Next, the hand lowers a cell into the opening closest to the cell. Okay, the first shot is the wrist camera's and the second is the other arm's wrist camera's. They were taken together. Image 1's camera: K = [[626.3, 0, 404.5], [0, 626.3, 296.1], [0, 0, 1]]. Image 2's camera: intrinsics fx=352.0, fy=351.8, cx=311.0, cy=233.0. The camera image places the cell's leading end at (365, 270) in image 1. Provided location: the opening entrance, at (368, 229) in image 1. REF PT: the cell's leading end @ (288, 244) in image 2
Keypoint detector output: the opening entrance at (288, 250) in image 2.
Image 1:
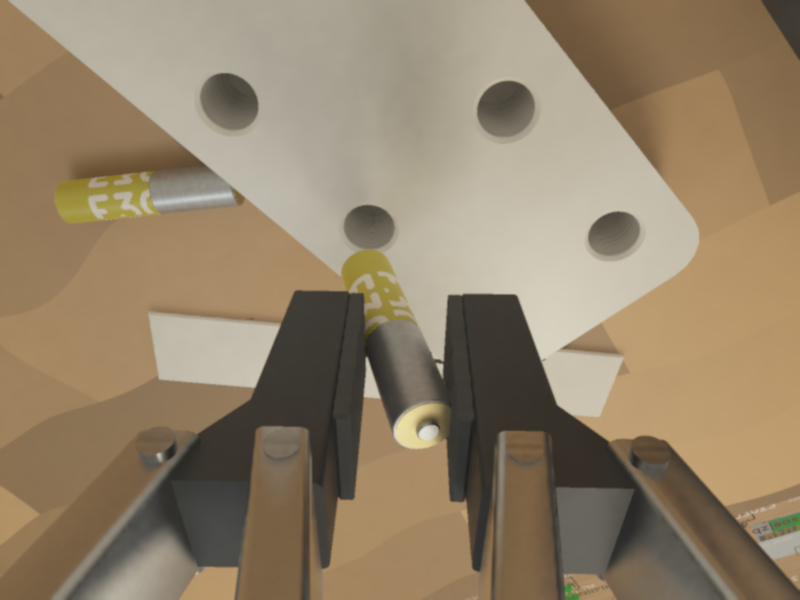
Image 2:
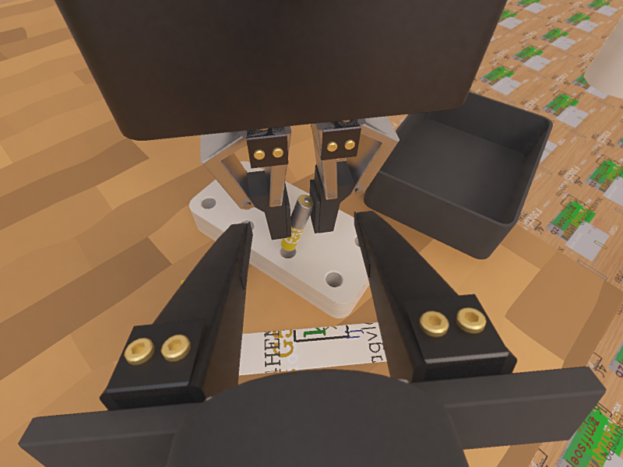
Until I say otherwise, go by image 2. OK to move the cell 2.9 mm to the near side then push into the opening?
No. That move goes the wrong way. Swing the cell's tail end 16° left, pivoting on its tip. Shift the cell 2.9 mm to the far side. Then guide it straight in.

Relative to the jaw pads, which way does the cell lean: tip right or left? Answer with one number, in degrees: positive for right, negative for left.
-16
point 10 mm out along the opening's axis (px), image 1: (366, 253)
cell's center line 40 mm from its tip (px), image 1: (419, 407)
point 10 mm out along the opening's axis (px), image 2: (287, 242)
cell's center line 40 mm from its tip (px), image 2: (304, 205)
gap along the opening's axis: 11.9 mm
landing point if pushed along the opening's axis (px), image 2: (288, 254)
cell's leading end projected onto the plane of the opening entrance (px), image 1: (369, 241)

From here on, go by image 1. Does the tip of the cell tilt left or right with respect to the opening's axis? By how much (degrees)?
left, 16°

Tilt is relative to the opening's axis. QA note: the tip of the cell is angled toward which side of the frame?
Left
